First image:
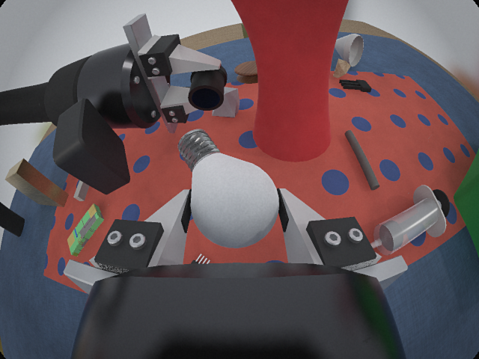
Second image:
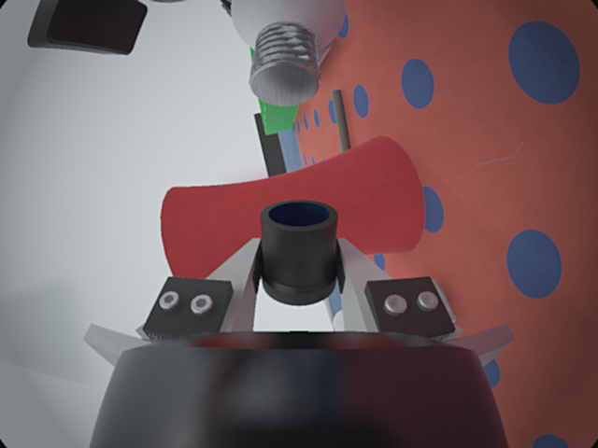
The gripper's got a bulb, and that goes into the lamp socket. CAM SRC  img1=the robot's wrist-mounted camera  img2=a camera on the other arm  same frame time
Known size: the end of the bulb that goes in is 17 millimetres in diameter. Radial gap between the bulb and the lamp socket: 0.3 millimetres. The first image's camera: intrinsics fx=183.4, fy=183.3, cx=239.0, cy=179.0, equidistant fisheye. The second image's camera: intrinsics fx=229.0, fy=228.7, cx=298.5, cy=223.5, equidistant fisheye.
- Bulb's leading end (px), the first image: (192, 140)
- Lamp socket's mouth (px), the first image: (205, 98)
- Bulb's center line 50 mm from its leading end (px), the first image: (250, 225)
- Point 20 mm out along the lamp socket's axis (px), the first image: (202, 123)
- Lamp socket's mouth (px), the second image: (298, 212)
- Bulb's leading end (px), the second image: (284, 87)
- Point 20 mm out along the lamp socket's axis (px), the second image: (298, 141)
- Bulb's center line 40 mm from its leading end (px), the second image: (288, 7)
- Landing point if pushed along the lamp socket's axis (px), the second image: (286, 218)
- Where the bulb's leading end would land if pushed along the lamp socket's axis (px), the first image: (199, 95)
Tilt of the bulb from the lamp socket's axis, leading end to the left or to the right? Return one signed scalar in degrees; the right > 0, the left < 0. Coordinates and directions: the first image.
-32
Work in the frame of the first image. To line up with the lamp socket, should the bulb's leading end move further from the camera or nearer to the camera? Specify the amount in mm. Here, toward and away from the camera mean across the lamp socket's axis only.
Further, 2.4 mm
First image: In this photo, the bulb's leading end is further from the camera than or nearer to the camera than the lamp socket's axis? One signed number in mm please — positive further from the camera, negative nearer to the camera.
-2.4
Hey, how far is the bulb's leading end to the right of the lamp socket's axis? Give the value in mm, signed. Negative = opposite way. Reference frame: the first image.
-4.4
